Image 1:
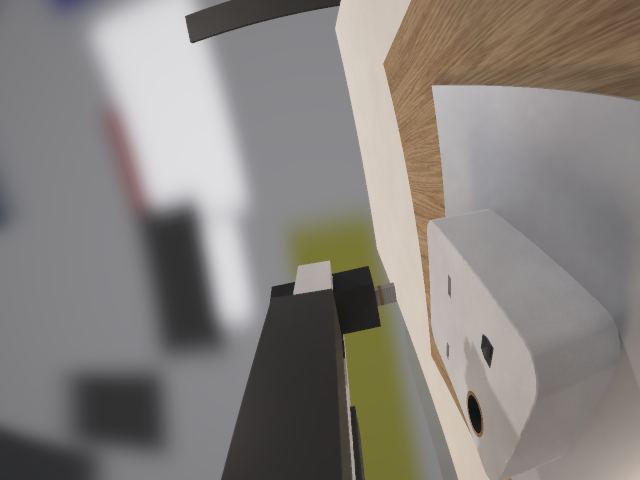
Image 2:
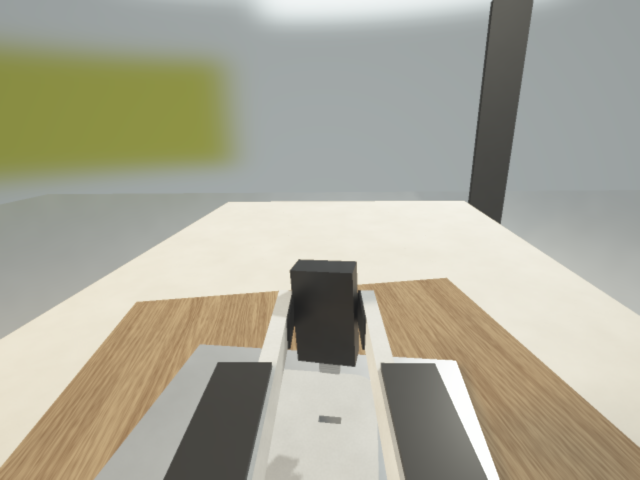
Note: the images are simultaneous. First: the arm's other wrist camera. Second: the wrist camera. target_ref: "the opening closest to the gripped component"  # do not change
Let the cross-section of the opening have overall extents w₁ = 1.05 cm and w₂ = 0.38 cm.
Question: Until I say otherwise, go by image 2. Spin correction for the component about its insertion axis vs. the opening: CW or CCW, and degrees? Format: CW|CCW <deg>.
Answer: CCW 6
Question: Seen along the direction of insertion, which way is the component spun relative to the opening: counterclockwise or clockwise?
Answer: It's spun clockwise.
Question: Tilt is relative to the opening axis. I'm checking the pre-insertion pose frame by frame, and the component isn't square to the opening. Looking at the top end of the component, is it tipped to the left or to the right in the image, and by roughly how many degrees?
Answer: To the left, about 2°
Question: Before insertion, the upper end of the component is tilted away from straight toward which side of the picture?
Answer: Left
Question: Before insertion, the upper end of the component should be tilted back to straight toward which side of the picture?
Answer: Right
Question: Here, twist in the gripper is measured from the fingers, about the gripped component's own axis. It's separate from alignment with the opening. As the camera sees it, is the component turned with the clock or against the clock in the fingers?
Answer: with
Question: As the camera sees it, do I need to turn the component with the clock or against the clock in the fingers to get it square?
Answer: against
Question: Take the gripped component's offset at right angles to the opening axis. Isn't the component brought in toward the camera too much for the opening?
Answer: No
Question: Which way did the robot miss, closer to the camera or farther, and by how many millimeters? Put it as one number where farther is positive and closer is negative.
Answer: +4.1 mm
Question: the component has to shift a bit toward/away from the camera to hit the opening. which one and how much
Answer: toward, 4.1 mm
